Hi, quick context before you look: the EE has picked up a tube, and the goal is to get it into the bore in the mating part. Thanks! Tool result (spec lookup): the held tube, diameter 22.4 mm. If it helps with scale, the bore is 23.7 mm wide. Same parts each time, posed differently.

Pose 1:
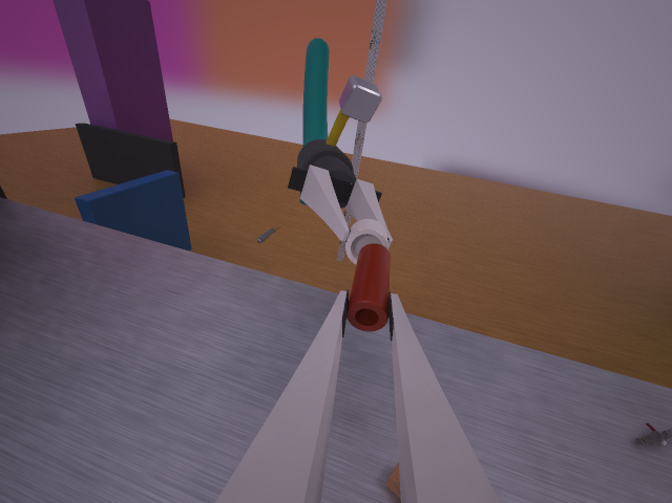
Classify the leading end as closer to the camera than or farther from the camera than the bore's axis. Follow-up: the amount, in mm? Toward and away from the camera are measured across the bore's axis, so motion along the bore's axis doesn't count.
1.8 mm farther
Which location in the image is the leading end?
(374, 257)

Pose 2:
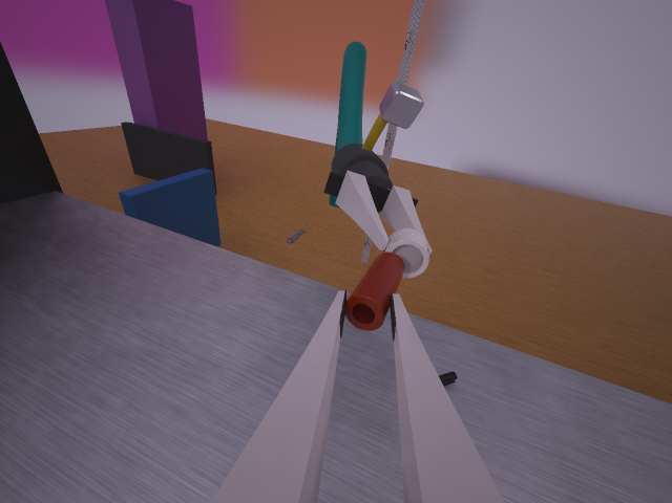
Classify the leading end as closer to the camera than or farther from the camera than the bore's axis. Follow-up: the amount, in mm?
1.4 mm farther
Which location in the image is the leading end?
(389, 266)

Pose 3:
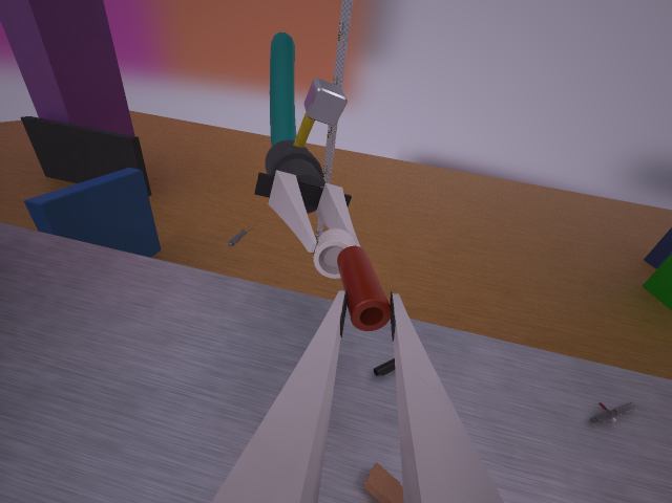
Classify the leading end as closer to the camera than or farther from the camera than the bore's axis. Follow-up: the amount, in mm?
3.2 mm closer
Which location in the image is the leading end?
(352, 259)

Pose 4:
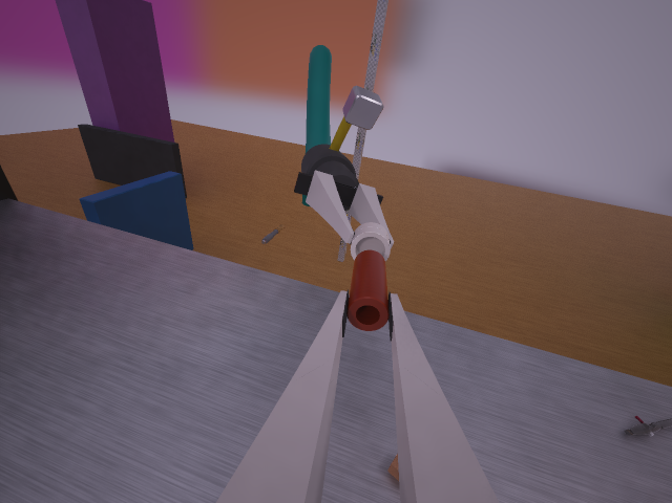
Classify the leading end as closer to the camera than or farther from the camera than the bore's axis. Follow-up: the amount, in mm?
0.0 mm
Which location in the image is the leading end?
(369, 264)

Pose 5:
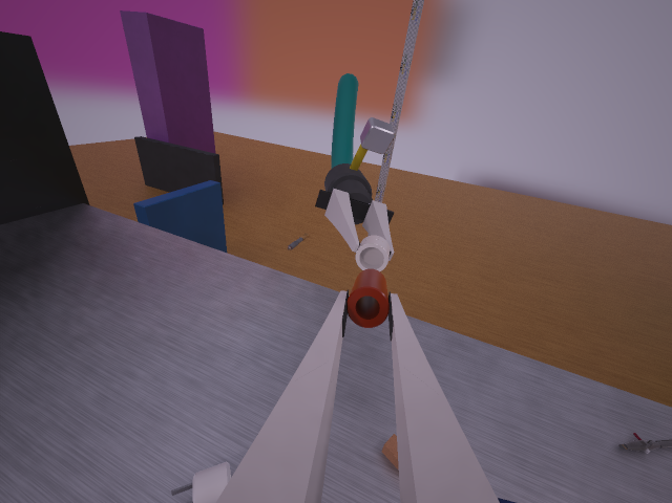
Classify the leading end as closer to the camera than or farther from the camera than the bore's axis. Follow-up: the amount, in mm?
10.0 mm closer
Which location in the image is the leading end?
(370, 283)

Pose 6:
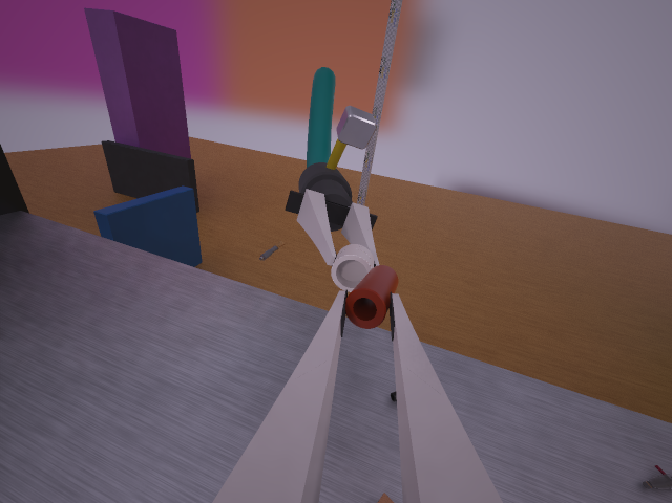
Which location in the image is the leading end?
(382, 280)

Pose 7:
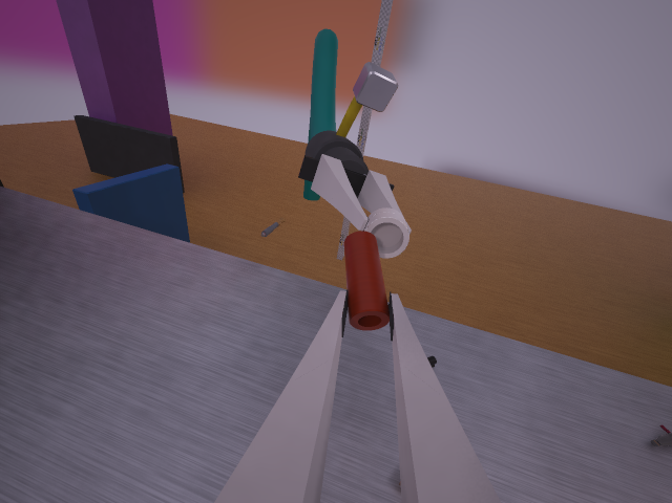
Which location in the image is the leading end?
(360, 243)

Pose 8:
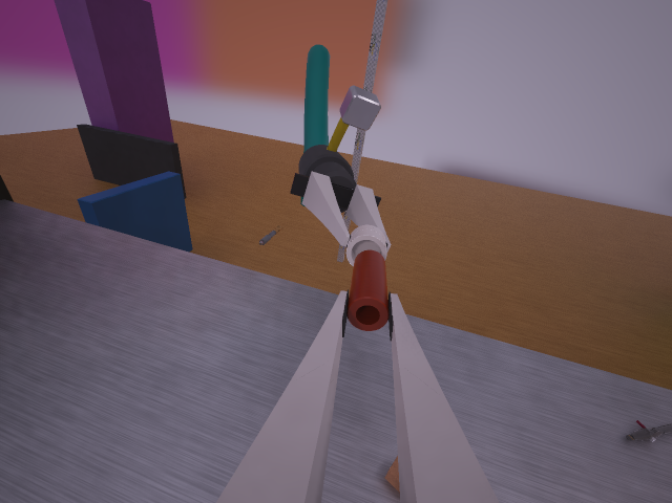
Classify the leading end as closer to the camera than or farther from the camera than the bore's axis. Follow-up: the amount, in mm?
0.4 mm closer
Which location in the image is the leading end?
(369, 264)
